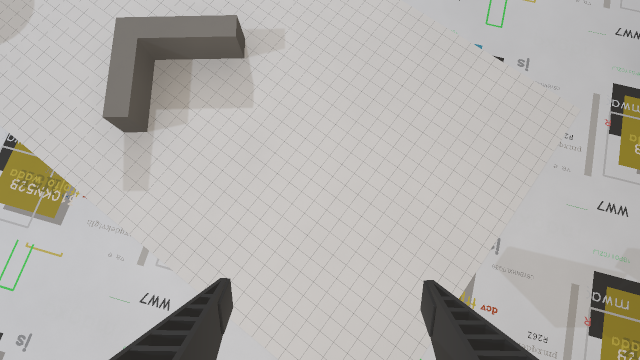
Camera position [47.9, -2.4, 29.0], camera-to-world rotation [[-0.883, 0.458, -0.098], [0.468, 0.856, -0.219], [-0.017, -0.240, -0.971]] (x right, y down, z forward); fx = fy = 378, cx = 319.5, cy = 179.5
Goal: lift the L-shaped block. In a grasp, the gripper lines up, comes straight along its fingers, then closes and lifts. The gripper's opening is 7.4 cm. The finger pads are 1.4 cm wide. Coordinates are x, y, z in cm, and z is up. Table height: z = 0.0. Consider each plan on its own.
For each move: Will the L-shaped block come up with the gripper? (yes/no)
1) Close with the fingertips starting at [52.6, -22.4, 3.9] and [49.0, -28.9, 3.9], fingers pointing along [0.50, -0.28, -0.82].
no
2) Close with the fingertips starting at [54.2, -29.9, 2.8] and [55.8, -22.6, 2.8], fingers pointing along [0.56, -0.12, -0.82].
no
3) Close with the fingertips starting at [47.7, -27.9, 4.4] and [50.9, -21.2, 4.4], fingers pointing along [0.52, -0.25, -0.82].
no
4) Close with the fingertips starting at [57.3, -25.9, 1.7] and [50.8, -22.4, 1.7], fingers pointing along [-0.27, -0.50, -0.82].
yes
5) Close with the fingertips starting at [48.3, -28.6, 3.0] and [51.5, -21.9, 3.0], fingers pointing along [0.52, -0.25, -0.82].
yes
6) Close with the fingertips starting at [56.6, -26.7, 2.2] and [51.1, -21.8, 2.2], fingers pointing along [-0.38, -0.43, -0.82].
yes
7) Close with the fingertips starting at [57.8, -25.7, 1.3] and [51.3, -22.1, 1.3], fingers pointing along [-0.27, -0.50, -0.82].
yes
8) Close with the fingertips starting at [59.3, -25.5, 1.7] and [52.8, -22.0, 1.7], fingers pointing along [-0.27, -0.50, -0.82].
yes
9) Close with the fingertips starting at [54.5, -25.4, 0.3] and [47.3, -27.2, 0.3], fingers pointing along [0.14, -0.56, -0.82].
no
